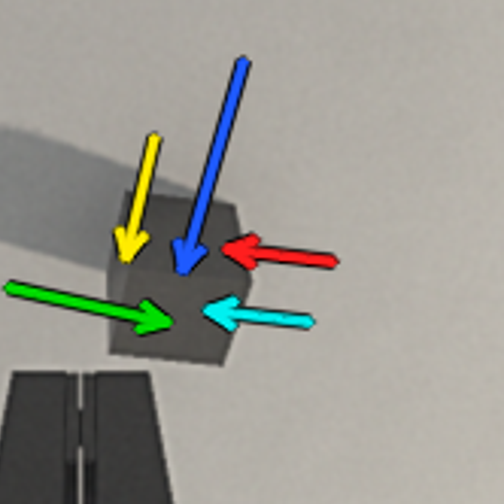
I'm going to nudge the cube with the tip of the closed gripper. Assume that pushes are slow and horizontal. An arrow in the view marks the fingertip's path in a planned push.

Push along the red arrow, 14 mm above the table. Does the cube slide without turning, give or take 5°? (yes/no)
no

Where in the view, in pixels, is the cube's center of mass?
[173, 277]

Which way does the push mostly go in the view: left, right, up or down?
left

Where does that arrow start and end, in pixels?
From [332, 261] to [228, 249]
